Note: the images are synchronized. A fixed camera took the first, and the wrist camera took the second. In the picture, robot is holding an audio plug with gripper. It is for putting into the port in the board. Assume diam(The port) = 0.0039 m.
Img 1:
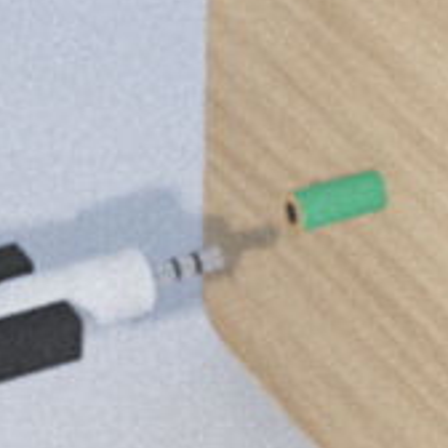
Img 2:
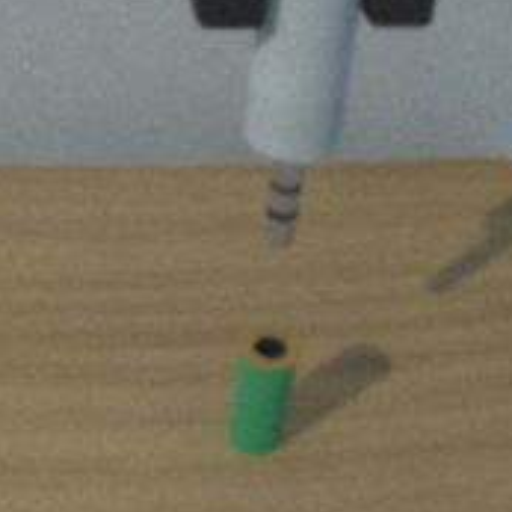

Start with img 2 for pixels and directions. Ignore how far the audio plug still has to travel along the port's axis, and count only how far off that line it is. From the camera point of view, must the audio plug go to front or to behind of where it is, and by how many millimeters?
To front, 4 mm
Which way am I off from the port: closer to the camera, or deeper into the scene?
Deeper into the scene.
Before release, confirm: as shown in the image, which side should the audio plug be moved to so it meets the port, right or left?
Right
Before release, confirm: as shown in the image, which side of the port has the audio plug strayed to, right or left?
Left
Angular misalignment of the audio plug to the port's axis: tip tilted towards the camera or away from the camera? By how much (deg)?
0.0 deg
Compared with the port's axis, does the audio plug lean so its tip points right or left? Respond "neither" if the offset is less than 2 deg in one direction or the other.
neither
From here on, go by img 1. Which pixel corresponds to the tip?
[221, 256]
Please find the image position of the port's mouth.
[291, 213]
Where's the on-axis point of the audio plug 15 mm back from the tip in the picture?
[133, 281]
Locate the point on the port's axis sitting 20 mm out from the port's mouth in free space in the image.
[175, 246]
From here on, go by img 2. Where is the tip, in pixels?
[277, 242]
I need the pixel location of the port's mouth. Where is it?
[270, 347]
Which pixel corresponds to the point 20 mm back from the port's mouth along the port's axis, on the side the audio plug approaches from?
[292, 206]
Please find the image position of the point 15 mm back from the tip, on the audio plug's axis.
[293, 127]
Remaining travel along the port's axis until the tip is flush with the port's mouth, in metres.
0.012 m
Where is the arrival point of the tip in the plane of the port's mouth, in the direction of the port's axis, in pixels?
[265, 323]
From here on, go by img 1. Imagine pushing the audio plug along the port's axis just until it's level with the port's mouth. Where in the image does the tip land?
[290, 236]
